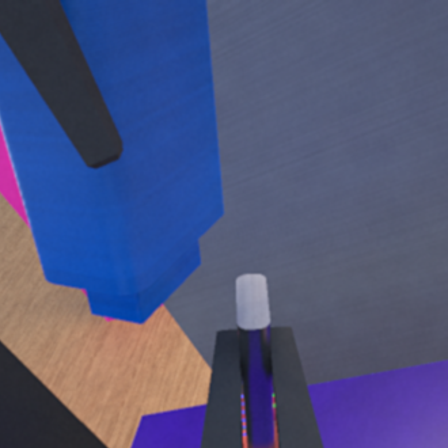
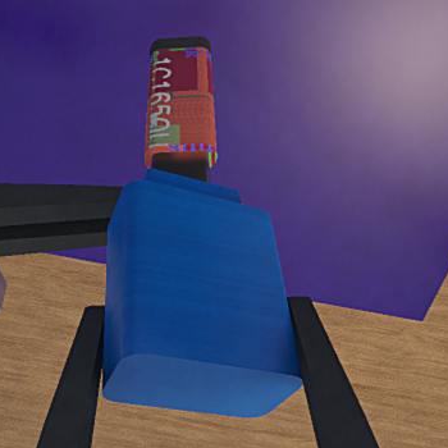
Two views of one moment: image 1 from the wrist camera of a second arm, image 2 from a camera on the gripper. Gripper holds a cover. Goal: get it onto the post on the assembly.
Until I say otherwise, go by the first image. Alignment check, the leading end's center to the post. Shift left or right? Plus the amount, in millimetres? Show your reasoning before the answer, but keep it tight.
Leading end at [149, 287], post at [252, 299]
Gap along the axis ≈ 3.7 mm
Pushed straight on, it lands at [151, 299]
Its miss has a component of 99.8 px left
Scale that way ≈ 3.85 px/mm
Offset = 99.8 / 3.85 = 25.9 mm
Answer: Right, 25.9 mm
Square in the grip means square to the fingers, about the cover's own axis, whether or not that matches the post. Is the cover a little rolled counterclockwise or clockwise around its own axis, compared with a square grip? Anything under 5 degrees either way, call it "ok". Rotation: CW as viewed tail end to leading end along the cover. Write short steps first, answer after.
Across its leading end, its midline runs from [124, 283] to [175, 291]
Square in the fingers, that would run from [120, 289] to [178, 285]
So it's rolled about 24° clockwise
Answer: Clockwise
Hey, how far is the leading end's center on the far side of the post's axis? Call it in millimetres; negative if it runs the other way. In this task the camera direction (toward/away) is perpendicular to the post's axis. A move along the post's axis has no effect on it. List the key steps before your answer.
The first image: leading end at [149, 287], post at [252, 299]
The second image: leading end at [186, 195], post at [180, 240]
Let g be the gap along the axis, d the offset away from the first image's camera, and s the offset to the right in the first image
s ≈ -25.9 mm
In the first image it looks 4.9 mm out along the axis: 0.82 g + 0.56 d + 0.06 s = 4.9
In the second image it looks 2.0 mm across the axis (right is positive): 0.99 d + 0.15 s = 2.0
Solving: g = 3.8 mm, d = 5.9 mm
Answer: +5.9
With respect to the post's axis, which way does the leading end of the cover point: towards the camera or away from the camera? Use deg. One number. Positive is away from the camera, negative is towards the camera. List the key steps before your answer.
If it were straight, the cover would be seen about 58° from end-on
It's seen about 61° from end-on
Its tail end leans 61 - 58 = 3° away from the camera, so its leading end points towards the camera
Answer: -3
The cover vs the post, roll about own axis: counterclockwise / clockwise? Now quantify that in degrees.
Clockwise, 24 degrees
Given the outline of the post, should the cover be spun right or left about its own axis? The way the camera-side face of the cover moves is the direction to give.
Right
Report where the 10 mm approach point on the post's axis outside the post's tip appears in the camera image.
[250, 266]
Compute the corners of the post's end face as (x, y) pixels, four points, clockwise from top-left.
[235, 275], [265, 273], [270, 327], [237, 329]
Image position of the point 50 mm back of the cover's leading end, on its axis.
[113, 83]
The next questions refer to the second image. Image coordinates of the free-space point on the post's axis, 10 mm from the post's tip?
[180, 260]
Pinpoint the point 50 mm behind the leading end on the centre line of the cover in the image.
[196, 320]
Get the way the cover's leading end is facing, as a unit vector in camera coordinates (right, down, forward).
[-0.02, -0.82, 0.57]
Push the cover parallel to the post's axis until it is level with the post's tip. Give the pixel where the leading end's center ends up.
[186, 187]
